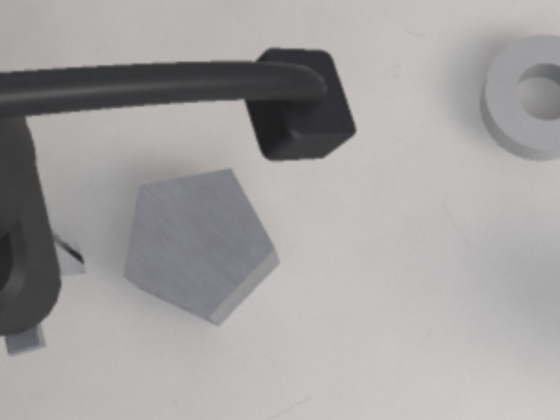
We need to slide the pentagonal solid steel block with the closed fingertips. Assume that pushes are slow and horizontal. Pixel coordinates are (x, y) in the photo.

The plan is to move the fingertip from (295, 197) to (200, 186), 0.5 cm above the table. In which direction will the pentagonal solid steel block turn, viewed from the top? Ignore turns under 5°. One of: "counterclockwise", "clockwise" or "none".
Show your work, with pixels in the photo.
In the photo, it goes mostly left.
The center of mass is at (201, 246). Projected to the push's height, it's at (205, 251).
The push's line passes above the center of mass.
Pushing left, above the center of mass, turns it counterclockwise.
Answer: counterclockwise
